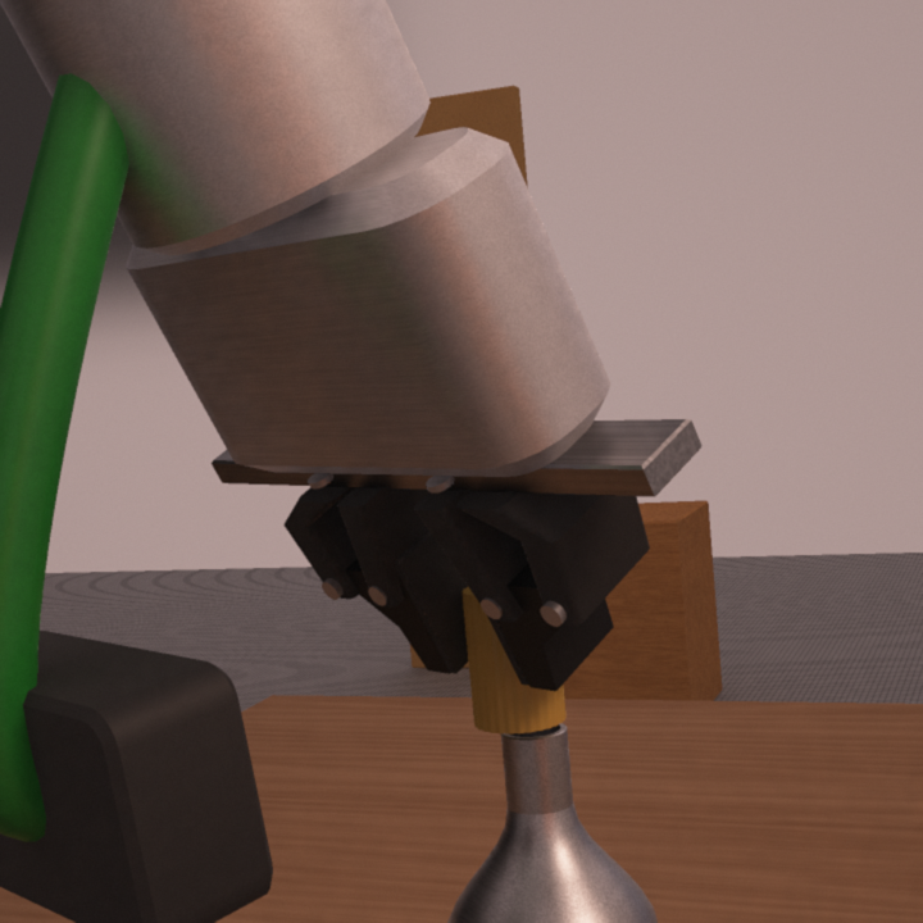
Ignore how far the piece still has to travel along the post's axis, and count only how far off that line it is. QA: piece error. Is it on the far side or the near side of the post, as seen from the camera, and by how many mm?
Near side, 3 mm

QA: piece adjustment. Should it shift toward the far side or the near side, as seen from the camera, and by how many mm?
Far side, 3 mm

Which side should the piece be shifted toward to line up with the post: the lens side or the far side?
the far side

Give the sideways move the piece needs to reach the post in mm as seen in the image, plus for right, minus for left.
+3 mm
